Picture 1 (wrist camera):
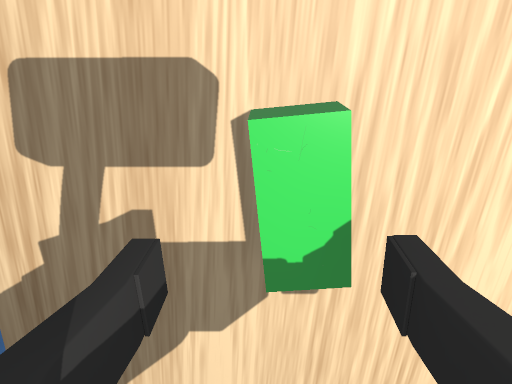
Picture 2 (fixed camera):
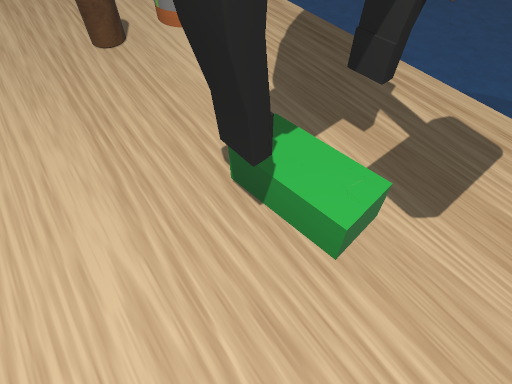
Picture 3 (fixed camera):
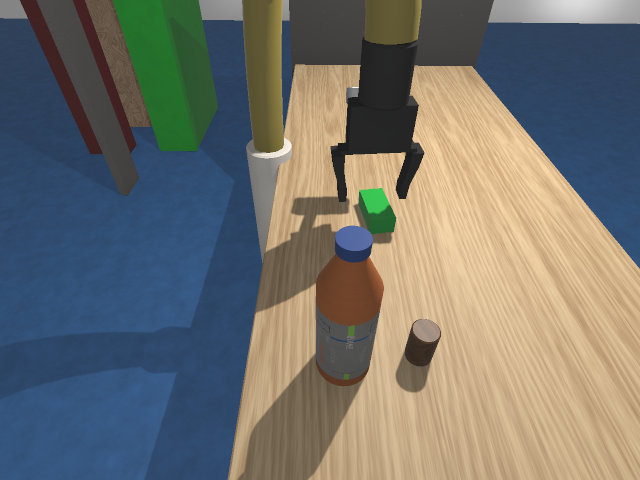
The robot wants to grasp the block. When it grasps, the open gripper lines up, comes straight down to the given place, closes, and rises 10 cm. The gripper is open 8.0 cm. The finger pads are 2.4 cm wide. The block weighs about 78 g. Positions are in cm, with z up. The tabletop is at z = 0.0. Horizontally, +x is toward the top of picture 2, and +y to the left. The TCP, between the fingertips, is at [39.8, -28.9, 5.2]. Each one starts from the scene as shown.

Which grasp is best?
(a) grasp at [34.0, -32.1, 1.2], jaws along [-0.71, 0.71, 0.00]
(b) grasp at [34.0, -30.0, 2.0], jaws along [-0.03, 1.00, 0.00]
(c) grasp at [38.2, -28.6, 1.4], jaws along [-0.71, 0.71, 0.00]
(c)

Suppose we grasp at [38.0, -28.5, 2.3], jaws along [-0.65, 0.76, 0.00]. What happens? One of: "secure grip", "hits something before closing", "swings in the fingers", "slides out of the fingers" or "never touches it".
secure grip

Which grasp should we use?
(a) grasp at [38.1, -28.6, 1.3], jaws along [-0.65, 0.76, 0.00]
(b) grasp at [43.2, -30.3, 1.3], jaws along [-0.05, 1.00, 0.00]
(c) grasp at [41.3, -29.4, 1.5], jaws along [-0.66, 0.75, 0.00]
(a)

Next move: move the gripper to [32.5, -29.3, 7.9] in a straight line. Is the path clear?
Yes

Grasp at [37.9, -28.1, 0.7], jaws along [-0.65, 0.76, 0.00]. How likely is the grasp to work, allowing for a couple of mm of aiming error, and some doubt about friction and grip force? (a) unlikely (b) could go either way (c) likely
c

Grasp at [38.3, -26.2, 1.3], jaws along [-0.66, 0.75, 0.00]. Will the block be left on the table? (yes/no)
no

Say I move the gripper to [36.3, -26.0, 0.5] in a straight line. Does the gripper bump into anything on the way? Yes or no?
Yes

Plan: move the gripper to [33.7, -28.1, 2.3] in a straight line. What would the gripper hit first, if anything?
The block

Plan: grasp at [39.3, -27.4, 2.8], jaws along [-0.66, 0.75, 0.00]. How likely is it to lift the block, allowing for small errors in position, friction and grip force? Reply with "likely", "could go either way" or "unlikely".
could go either way

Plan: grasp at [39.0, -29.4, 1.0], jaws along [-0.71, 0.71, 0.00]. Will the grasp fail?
No
